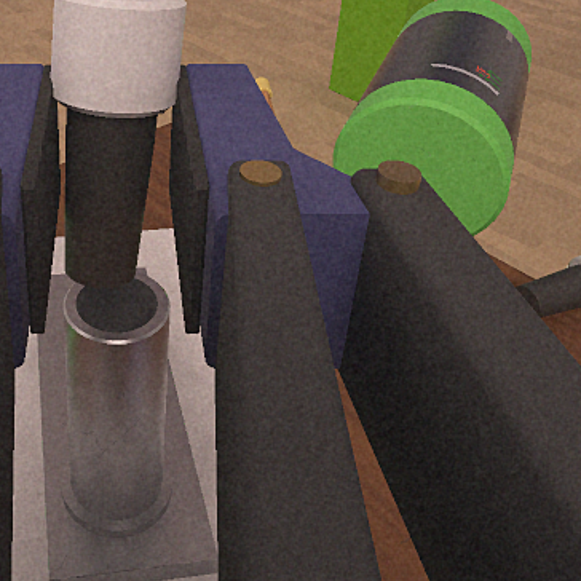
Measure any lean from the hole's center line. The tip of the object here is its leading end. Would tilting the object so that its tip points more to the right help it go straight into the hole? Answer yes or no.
yes
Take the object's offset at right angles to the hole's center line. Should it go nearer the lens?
No
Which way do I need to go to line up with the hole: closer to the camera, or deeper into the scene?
Deeper into the scene.
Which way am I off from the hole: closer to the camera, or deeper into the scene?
Closer to the camera.
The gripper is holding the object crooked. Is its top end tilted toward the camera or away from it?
away
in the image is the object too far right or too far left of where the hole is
too far left
